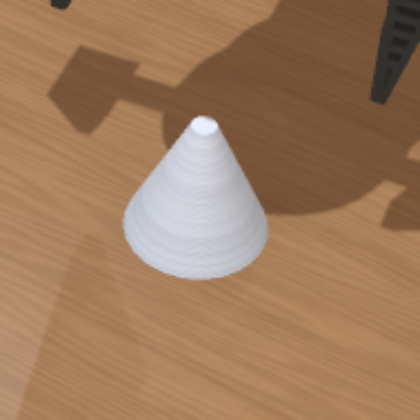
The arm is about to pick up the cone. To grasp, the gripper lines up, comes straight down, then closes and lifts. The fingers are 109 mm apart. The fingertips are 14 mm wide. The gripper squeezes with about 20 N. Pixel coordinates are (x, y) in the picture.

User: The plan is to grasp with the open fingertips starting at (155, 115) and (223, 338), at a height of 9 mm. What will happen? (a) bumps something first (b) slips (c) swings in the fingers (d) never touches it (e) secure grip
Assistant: e
